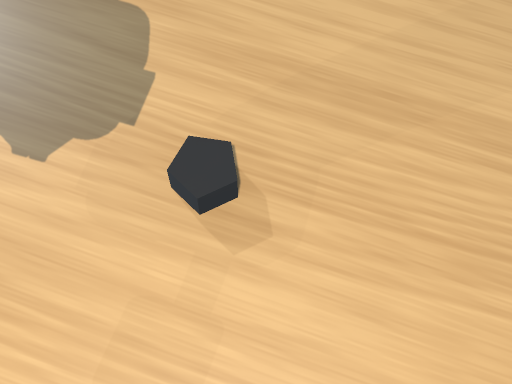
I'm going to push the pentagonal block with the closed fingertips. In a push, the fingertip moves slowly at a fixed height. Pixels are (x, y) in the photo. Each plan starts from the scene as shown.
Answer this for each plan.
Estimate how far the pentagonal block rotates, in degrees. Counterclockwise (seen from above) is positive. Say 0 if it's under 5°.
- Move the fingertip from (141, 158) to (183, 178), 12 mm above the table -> 19
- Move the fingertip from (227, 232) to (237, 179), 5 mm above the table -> 28
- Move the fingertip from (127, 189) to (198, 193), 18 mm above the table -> 28
